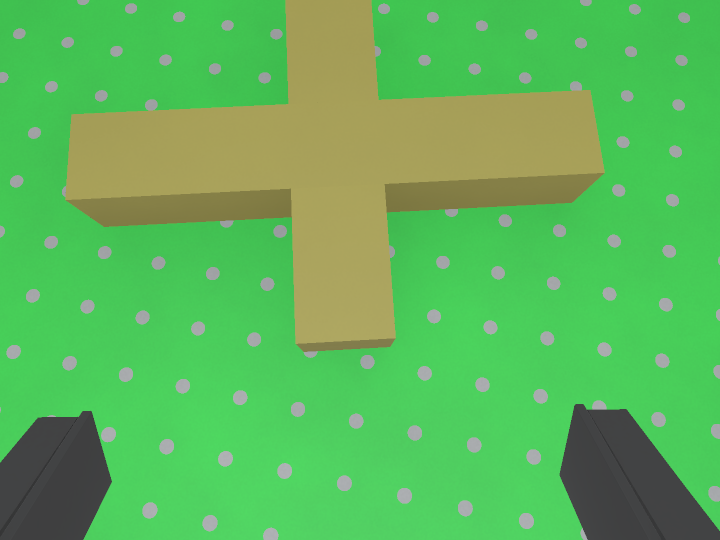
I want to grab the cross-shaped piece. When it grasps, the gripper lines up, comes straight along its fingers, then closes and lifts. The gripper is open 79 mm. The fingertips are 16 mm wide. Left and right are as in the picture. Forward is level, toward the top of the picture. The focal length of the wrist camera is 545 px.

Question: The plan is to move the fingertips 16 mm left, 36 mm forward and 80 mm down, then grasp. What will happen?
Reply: It's held firmly, and lifts cleanly.
